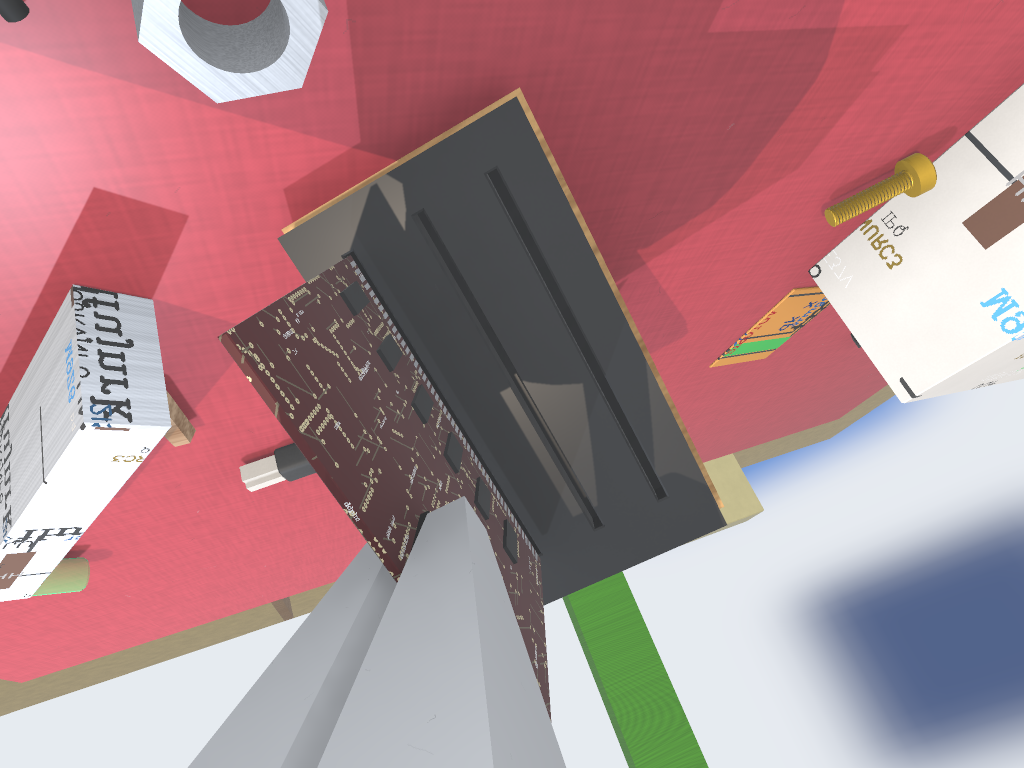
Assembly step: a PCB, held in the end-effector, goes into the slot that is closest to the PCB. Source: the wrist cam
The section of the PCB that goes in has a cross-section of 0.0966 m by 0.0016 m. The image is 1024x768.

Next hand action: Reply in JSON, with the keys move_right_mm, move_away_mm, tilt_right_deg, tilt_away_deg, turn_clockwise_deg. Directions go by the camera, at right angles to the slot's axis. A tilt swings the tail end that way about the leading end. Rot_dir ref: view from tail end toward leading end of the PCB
{"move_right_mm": -0.2, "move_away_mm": 0.2, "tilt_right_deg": 0, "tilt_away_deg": 0, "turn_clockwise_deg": 0}
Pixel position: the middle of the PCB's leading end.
(451, 421)
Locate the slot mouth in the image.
(451, 418)
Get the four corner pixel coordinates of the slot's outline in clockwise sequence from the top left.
(347, 262), (356, 257), (538, 550), (530, 553)
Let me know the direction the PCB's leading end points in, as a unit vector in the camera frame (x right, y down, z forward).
[0.00, -0.35, 0.94]
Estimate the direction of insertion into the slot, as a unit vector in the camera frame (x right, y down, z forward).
[0.00, -0.35, 0.94]
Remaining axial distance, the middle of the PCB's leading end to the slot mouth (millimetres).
2.4 mm
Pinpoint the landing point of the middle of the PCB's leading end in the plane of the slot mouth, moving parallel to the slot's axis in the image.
(452, 418)
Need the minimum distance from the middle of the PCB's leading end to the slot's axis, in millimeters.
0.3 mm
